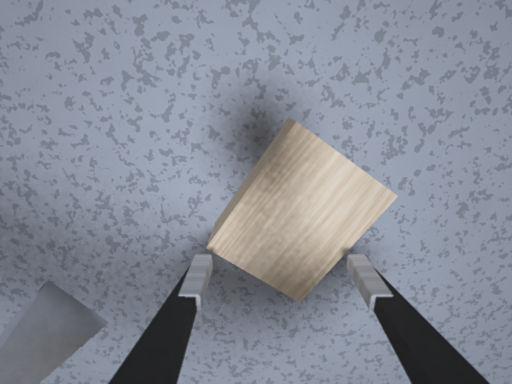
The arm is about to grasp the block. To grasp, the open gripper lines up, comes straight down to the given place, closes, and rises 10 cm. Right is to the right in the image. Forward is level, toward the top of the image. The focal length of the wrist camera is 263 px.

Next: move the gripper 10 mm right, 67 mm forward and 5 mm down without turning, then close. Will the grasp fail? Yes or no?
Yes
